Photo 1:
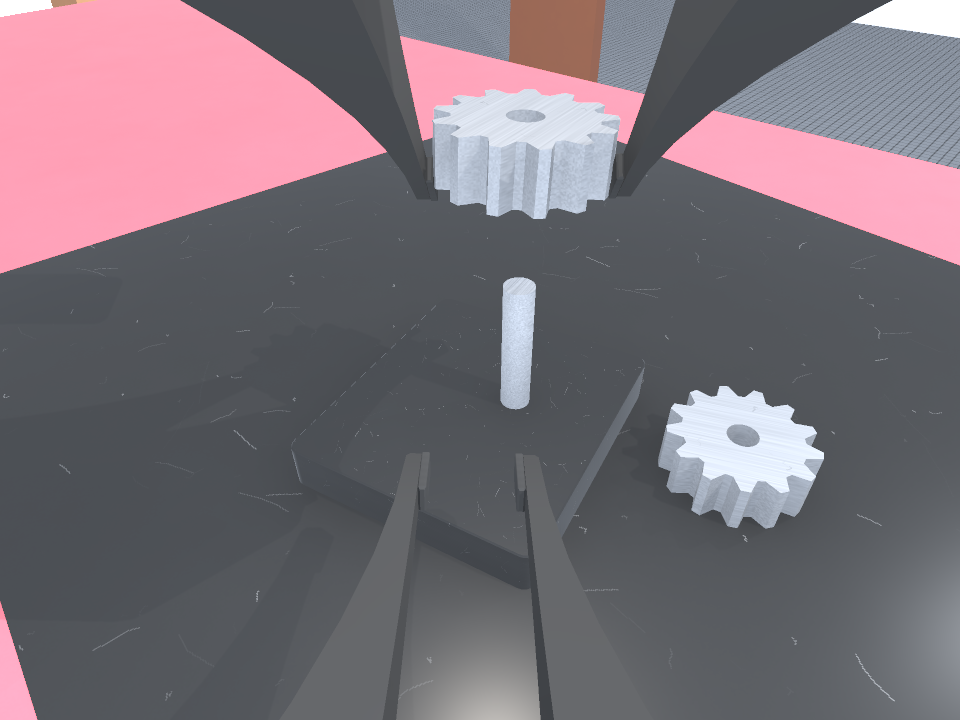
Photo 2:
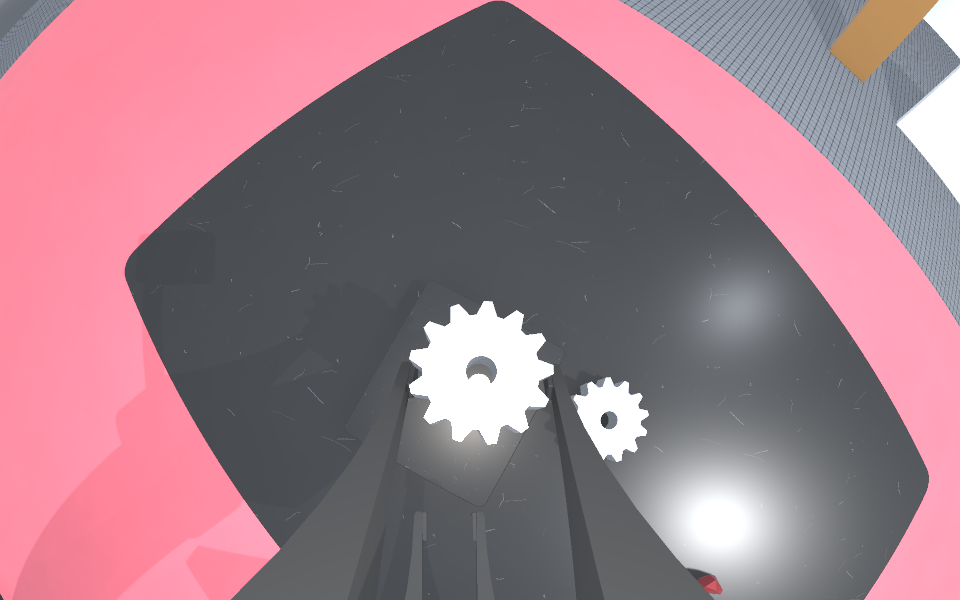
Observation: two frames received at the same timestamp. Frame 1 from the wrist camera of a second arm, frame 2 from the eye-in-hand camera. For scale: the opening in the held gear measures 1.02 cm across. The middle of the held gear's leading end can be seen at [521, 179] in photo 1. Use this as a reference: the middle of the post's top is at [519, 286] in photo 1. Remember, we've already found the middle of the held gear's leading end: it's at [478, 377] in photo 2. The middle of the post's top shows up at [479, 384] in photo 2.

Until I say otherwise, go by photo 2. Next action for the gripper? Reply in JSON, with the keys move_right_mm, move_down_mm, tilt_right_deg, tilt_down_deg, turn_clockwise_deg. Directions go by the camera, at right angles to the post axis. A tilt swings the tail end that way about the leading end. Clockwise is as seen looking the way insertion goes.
{"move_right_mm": 0.6, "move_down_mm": 0.2, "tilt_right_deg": -2, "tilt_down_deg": 2, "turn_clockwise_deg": 0}
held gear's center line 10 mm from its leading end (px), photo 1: [523, 143]
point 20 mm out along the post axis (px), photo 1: [521, 226]
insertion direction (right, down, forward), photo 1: [0.01, 0.77, 0.63]
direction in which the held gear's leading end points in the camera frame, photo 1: [-0.02, 0.79, 0.61]
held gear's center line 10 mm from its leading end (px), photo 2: [480, 374]
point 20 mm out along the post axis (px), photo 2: [479, 381]
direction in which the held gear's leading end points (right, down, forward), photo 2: [-0.05, 0.28, 0.96]
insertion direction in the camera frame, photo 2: [-0.01, 0.26, 0.97]
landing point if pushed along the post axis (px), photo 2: [477, 384]
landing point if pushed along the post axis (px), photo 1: [517, 285]
